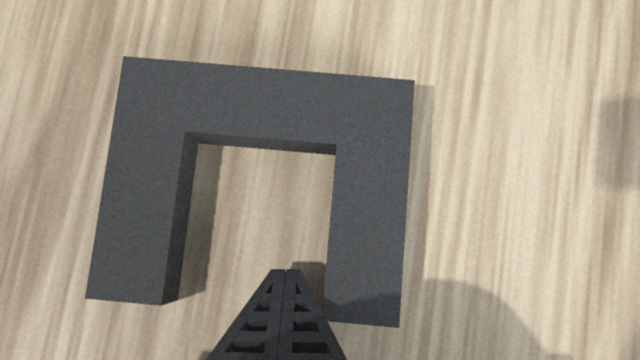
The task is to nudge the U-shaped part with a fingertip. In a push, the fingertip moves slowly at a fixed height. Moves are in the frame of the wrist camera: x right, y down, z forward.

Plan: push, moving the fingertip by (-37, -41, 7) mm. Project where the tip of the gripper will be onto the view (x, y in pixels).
(157, 136)

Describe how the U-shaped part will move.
It slides, and turns clockwise by about 25° (seen from above).

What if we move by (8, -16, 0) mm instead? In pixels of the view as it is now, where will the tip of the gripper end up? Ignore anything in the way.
(316, 224)

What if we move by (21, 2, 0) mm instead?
(365, 293)

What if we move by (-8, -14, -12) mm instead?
(249, 238)
